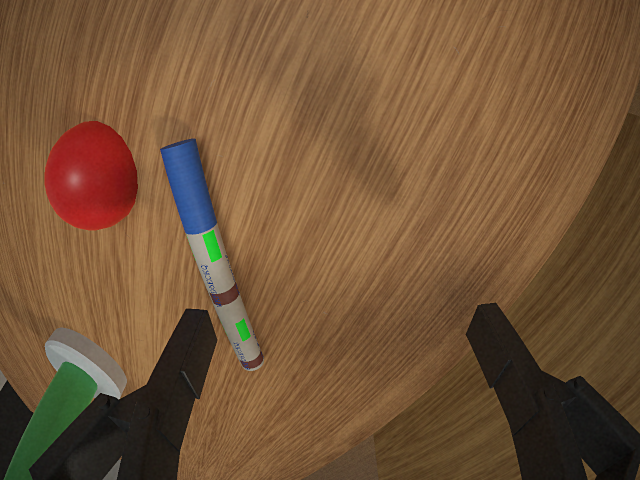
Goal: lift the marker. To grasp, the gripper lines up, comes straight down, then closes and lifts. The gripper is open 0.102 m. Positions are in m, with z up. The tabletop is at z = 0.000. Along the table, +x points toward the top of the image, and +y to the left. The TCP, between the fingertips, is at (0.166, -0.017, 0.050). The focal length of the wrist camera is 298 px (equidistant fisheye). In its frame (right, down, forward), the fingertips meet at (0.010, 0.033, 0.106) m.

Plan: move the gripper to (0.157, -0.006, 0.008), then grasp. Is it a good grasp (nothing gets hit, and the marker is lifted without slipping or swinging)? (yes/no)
no

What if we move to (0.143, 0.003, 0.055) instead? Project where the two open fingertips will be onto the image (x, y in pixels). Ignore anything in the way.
(179, 364) and (414, 367)

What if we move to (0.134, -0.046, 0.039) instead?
(293, 357) and (491, 343)

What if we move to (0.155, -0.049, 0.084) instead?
(291, 425) and (553, 387)

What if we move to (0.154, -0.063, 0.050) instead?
(331, 348) and (540, 327)

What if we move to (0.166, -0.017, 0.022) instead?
(229, 281) and (448, 278)

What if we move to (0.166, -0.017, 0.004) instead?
(237, 260) and (437, 258)

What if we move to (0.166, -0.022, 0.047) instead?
(225, 319) and (476, 313)
